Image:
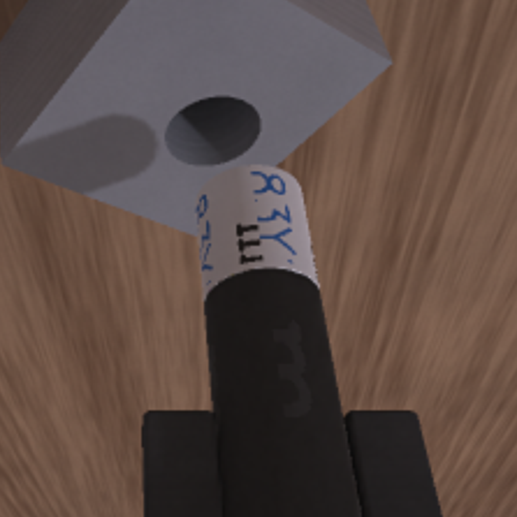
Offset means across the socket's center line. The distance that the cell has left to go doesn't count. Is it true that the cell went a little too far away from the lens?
No
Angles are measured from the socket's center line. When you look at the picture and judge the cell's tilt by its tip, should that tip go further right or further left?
The tip should go further left.
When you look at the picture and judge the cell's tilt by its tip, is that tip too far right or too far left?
The tip is too far right.
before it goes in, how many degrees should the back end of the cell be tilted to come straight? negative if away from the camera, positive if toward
-2°
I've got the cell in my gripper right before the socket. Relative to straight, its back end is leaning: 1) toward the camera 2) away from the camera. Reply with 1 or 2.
1
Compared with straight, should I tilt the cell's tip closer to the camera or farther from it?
Closer to the camera.
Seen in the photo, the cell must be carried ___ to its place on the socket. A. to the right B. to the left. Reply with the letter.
B
